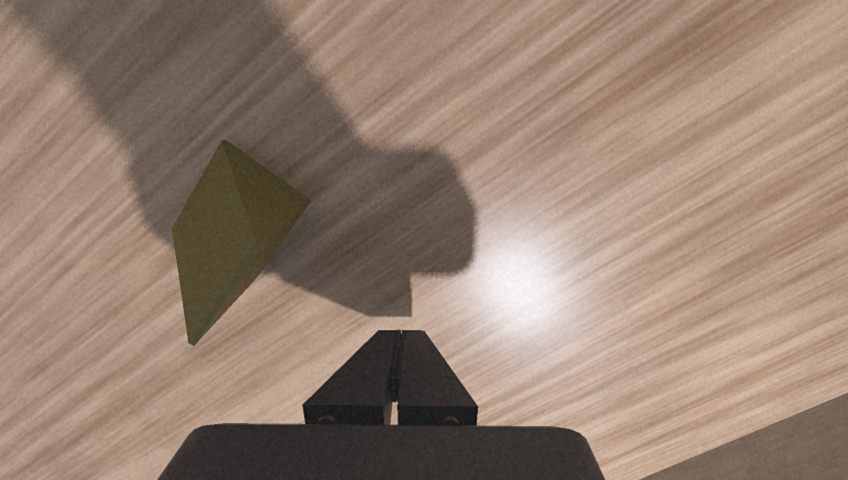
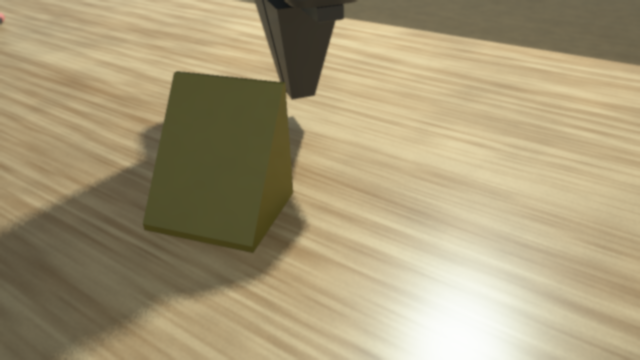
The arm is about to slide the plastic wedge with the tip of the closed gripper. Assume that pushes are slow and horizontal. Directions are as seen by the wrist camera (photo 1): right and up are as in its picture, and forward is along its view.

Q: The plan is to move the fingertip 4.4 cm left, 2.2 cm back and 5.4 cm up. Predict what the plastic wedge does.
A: It slides, and turns counterclockwise by about 40° (seen from above).
